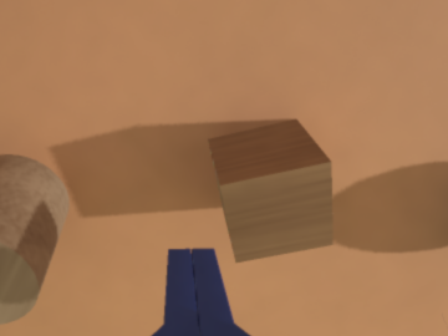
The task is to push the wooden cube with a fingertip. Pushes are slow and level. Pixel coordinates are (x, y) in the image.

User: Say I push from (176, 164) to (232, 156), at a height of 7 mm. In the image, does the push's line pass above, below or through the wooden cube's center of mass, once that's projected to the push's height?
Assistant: Above it

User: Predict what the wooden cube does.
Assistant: It slides, and turns clockwise by about 20° (seen from above).
